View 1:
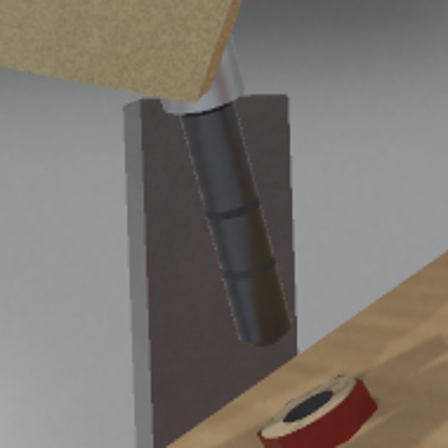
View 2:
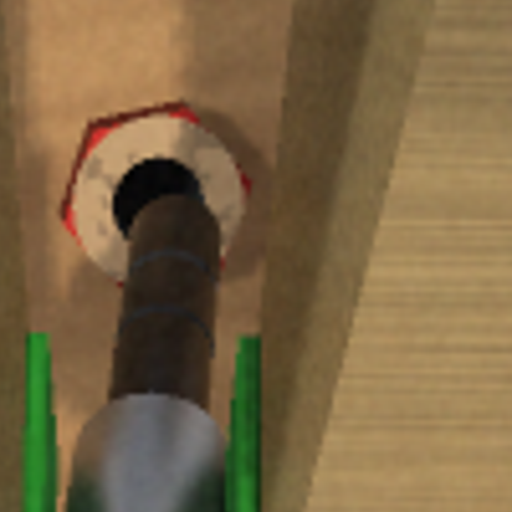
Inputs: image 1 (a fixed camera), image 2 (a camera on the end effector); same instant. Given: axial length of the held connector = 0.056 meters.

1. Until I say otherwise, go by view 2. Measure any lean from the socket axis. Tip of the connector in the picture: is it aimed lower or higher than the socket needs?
higher
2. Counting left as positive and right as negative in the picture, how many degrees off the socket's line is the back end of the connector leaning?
11°
